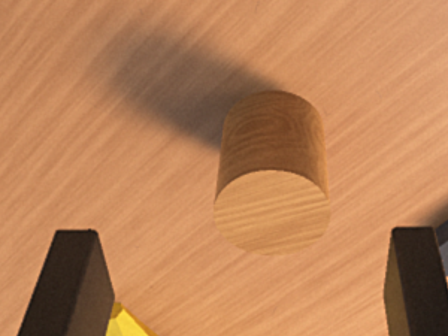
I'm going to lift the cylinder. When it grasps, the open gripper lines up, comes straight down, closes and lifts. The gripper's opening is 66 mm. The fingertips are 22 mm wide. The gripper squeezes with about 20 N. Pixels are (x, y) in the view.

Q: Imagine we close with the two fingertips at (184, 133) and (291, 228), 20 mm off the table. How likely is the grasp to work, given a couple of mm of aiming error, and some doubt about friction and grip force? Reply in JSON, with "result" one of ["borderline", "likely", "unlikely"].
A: {"result": "likely"}
